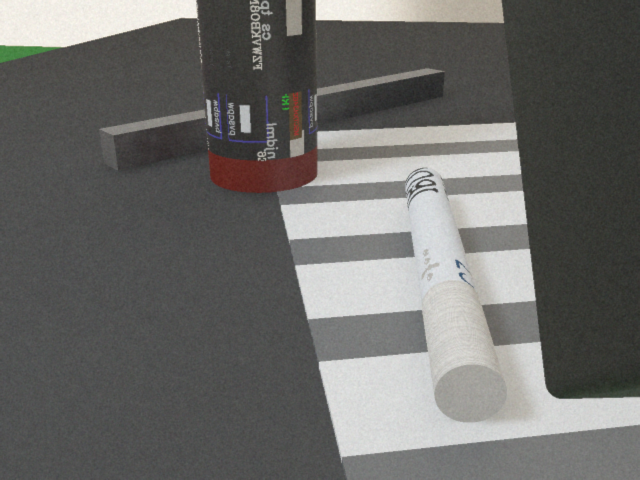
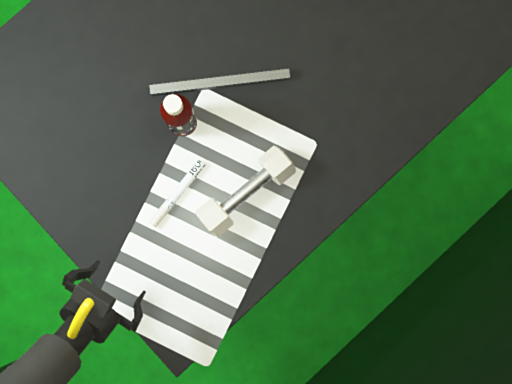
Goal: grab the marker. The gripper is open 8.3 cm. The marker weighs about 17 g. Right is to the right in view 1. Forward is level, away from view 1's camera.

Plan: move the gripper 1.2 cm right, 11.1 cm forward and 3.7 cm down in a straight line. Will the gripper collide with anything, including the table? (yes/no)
no
